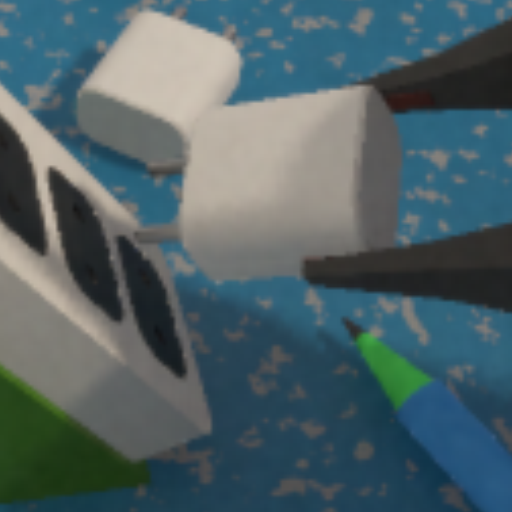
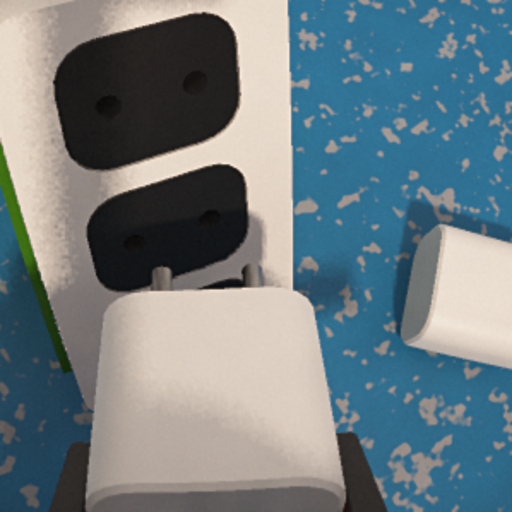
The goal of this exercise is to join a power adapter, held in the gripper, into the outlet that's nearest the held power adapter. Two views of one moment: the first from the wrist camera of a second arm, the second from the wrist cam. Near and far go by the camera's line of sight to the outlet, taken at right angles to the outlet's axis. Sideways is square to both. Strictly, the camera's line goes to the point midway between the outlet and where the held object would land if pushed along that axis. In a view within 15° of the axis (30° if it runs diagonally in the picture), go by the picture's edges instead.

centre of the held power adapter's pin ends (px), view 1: (144, 202)
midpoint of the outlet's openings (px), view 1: (85, 243)
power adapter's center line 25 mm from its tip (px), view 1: (238, 191)
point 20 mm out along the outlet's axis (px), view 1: (155, 211)
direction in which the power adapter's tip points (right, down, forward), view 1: [-0.81, 0.13, 0.57]
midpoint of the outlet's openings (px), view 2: (171, 231)
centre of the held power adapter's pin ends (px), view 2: (206, 270)
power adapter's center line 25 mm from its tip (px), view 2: (210, 363)
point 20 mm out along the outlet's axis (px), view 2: (205, 287)
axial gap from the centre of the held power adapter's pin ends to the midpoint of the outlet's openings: 0.0189 m
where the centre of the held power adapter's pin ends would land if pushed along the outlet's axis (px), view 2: (174, 218)
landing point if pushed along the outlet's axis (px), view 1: (77, 233)

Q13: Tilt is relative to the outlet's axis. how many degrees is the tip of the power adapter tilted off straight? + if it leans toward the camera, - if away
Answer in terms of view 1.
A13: -14°

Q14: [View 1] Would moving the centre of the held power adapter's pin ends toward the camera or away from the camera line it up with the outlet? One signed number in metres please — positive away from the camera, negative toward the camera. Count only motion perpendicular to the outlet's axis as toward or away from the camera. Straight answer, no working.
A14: 0.0022

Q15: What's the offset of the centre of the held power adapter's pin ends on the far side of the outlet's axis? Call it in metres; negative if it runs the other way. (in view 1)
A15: -0.0022

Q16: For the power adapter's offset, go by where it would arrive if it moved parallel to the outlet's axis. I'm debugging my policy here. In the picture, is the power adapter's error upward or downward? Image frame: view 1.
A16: Upward

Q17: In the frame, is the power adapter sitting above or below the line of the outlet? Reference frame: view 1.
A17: Above

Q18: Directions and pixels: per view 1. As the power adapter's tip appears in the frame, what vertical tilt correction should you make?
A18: Tip tilted down
